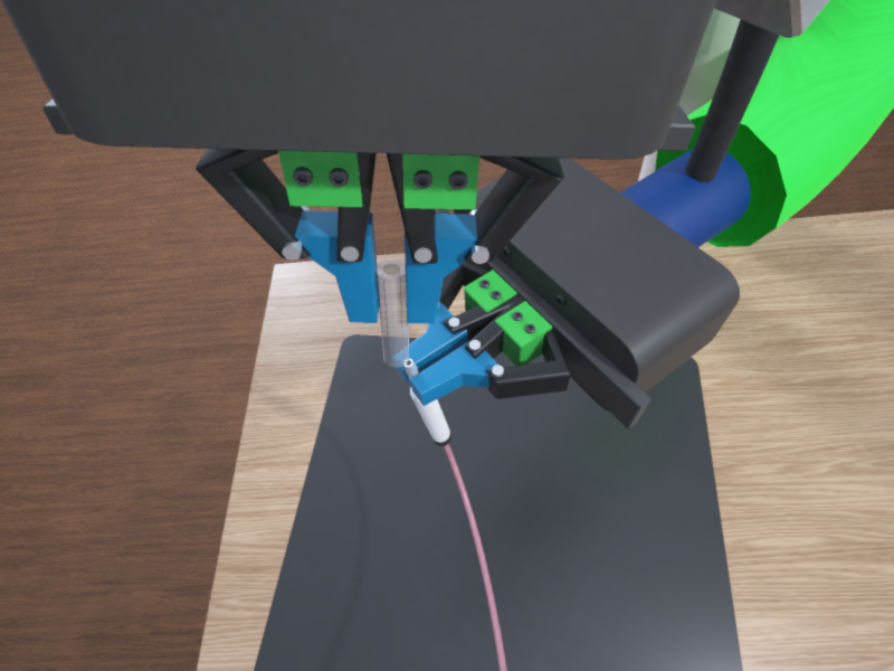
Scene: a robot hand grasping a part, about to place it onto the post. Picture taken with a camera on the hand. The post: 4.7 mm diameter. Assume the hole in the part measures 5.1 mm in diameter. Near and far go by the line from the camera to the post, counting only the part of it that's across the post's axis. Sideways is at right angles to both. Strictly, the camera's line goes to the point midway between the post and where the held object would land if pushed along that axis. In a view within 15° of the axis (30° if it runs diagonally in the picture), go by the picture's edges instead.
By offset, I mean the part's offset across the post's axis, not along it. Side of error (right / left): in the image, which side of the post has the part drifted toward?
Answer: Left

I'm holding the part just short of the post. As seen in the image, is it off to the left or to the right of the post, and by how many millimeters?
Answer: To the left, 3 mm

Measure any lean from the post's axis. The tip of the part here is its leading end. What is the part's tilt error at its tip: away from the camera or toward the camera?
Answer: The tip is off by 7° toward the camera.

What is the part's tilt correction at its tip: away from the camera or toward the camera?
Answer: The tip needs 7° away from the camera.

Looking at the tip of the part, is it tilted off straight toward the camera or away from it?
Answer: Toward

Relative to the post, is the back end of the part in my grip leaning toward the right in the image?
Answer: Yes

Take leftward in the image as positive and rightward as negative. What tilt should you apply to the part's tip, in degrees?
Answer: -14°

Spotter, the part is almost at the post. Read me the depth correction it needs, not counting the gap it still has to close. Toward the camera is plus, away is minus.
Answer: -6 mm

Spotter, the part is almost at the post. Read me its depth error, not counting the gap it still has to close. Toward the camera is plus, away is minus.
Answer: +6 mm

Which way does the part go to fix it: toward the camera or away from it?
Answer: Away from the camera, 6 mm.
